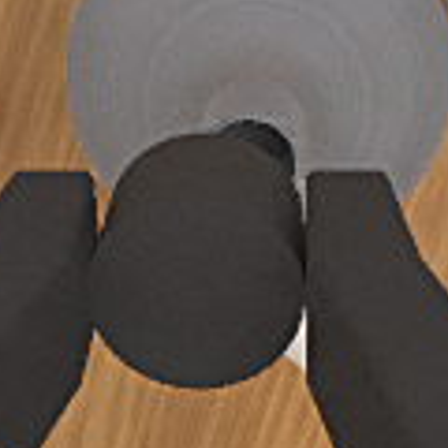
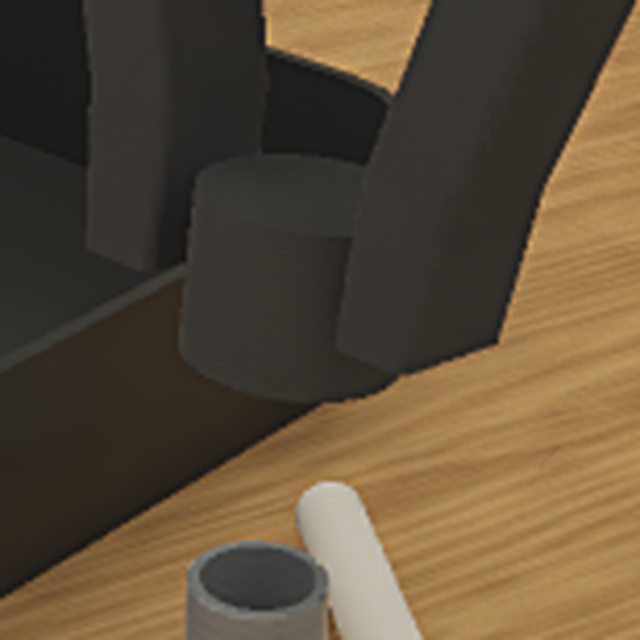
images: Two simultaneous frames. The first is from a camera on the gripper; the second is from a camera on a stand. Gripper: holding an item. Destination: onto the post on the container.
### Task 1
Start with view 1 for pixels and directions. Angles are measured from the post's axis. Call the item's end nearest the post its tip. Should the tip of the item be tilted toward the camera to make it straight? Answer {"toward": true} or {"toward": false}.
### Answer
{"toward": false}
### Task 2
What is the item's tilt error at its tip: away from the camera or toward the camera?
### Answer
The tip is off by 6° toward the camera.
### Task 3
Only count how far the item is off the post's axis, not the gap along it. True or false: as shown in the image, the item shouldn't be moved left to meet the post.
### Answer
True
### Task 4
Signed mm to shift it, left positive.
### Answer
-3.6 mm
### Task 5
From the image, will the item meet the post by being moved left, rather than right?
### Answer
No
